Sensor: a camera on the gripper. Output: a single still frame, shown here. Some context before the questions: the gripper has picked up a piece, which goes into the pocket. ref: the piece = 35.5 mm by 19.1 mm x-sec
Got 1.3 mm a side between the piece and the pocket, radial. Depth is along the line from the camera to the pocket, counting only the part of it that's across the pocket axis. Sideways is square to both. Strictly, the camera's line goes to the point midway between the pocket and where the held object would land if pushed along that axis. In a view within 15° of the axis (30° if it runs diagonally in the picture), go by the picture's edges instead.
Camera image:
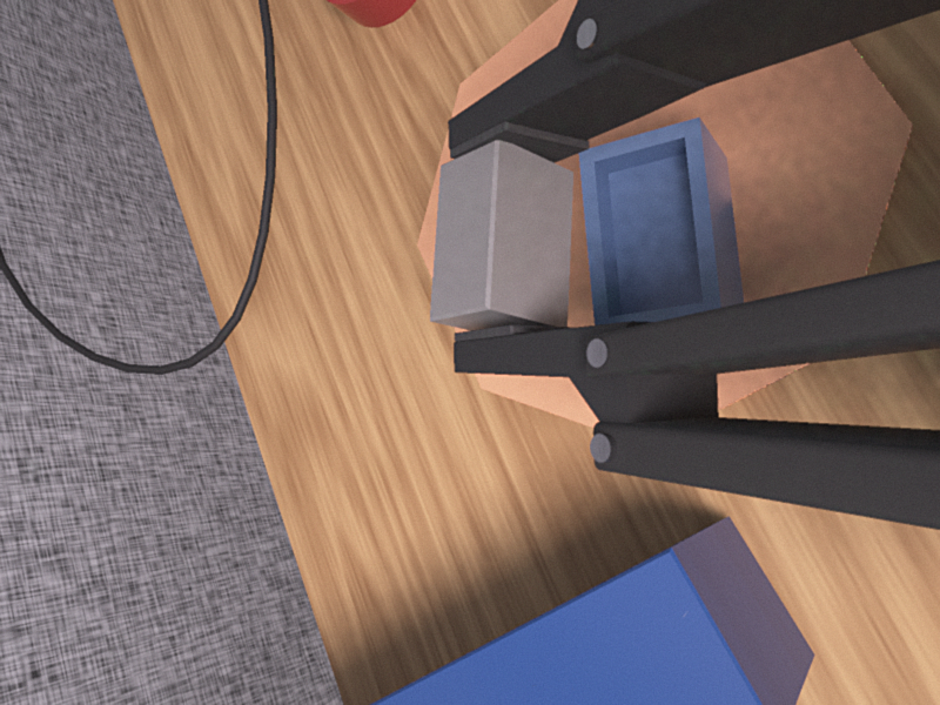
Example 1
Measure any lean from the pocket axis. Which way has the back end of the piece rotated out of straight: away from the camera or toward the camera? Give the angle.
Away from the camera, 19°

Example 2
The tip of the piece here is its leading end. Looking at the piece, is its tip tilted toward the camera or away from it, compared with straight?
toward

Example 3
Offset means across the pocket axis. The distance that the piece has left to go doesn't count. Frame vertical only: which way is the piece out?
Toward the bottom

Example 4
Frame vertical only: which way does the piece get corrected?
Toward the top

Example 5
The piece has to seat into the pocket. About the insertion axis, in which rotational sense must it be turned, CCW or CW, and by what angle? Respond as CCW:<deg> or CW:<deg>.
CCW:4

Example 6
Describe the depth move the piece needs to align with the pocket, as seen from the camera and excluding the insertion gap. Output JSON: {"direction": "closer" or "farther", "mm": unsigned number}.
{"direction": "closer", "mm": 12.4}
